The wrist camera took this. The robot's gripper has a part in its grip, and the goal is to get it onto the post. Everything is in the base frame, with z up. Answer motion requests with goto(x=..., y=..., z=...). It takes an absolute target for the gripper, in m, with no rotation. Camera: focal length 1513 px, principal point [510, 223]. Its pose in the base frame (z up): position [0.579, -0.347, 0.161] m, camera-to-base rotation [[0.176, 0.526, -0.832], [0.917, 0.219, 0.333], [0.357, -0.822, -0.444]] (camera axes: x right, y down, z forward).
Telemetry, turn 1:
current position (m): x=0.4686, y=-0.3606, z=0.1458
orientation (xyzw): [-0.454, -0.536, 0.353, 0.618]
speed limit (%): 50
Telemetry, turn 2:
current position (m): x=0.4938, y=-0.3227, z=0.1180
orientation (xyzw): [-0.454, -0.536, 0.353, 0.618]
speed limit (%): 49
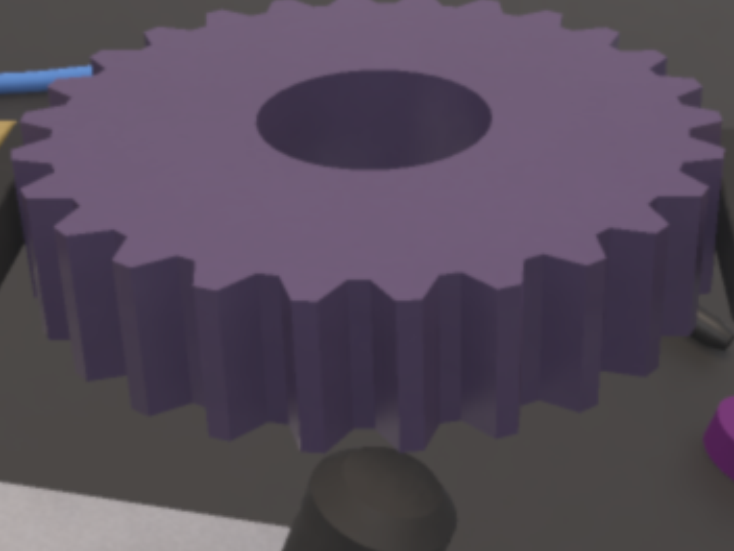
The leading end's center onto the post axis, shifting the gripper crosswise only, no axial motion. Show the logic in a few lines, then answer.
Now at x=0.4938, y=-0.3227, z=0.1180
Move by x=-0.0012, y=0.0077, z=0.0000
x: 0.4938 - 0.0012 = 0.4926
y: -0.3227 + 0.0077 = -0.3150
z: 0.1180 + 0.0000 = 0.1180
=> goto(x=0.4926, y=-0.3150, z=0.1180)
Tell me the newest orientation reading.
[-0.454, -0.536, 0.353, 0.618]
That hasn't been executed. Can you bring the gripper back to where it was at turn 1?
goto(x=0.4686, y=-0.3606, z=0.1458)
